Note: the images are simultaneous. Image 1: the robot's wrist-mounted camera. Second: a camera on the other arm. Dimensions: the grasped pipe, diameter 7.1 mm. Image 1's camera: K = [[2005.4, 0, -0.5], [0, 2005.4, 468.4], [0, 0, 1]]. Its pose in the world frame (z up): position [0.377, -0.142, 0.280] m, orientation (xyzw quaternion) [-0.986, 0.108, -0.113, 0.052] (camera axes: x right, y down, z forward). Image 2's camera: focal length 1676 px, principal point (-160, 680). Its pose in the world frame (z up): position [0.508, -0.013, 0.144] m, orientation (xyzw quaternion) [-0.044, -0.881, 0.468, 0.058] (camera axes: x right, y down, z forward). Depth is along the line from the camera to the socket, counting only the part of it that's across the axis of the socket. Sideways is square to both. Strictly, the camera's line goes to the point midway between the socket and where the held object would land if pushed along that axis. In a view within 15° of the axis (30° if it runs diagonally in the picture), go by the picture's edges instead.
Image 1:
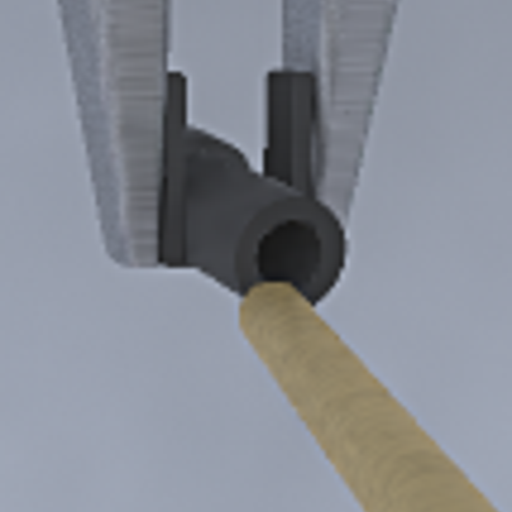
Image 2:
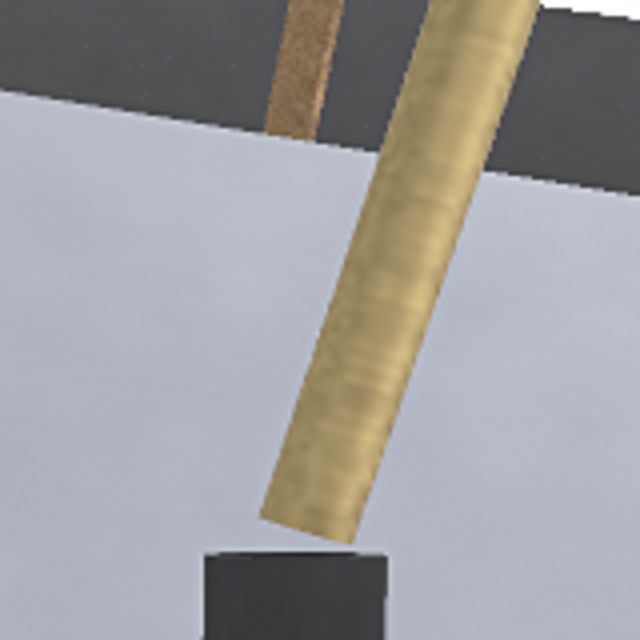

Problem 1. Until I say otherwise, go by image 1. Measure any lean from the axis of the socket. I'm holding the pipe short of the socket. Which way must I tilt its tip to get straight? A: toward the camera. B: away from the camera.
A
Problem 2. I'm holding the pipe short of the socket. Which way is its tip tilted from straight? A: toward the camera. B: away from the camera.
B
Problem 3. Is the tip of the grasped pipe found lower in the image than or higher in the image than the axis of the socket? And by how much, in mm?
Lower, 6.2 mm
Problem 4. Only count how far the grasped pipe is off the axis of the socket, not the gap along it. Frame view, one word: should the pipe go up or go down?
up
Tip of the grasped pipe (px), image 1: (272, 315)
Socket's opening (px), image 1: (290, 256)
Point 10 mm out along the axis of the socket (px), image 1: (333, 280)
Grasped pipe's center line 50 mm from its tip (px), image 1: (364, 431)
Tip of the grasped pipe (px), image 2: (304, 530)
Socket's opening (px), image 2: (295, 555)
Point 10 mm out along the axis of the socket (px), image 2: (298, 413)
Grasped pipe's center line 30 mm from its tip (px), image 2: (442, 126)
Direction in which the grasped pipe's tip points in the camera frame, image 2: [-0.27, 0.94, 0.19]
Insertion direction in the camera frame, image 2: [0.01, 0.99, 0.12]
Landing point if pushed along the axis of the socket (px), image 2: (304, 551)
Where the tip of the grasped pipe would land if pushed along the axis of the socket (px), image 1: (266, 311)
